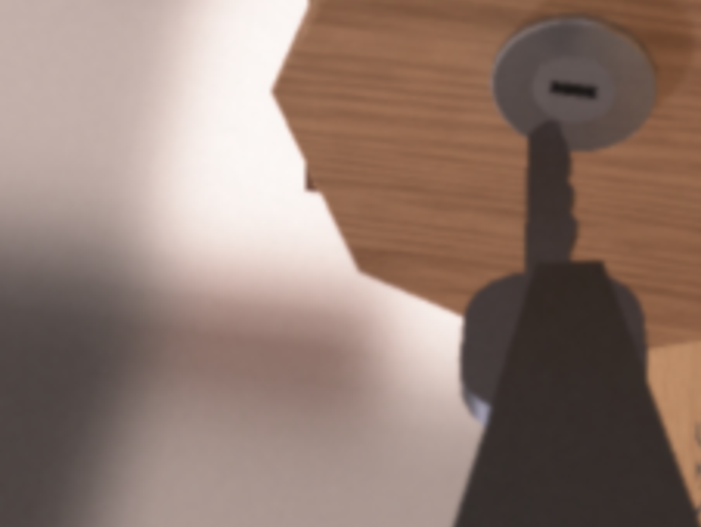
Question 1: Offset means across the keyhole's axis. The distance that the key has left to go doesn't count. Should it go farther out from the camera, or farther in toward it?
Farther out from the camera, 1.4 mm.
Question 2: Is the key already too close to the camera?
Yes
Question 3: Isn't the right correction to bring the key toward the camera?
No
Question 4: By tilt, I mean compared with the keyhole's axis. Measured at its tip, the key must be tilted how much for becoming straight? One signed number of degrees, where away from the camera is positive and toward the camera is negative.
-6°
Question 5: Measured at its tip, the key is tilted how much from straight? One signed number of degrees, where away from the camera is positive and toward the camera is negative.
+6°
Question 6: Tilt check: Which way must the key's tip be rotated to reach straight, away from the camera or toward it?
The tip must be rotated 6° toward the camera.
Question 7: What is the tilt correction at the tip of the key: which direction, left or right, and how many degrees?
Right, 3°
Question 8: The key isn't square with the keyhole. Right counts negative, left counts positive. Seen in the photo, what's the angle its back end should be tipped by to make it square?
3°
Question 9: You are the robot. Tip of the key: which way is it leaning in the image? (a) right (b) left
b
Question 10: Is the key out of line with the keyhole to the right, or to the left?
left
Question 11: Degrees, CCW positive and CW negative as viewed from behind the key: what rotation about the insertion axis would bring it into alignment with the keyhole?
-8°
